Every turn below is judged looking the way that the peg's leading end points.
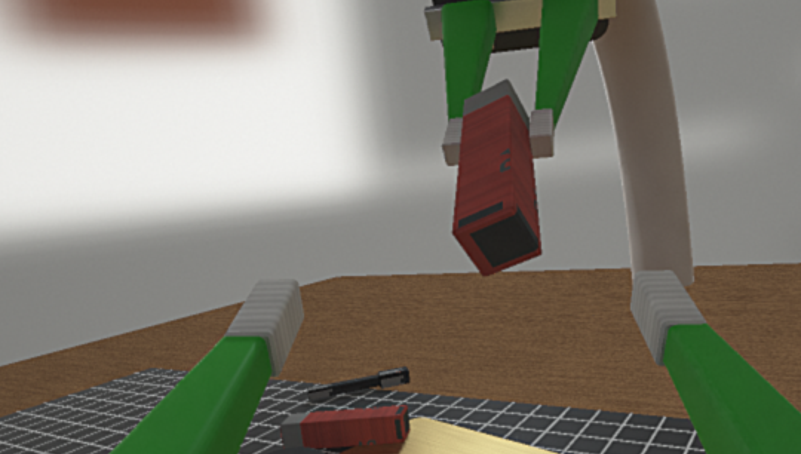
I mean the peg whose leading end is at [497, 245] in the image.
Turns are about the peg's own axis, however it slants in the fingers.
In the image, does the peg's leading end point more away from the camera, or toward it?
Toward

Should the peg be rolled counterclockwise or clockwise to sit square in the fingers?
Counterclockwise

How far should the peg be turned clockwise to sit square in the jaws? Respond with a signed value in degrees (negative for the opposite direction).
-18.9
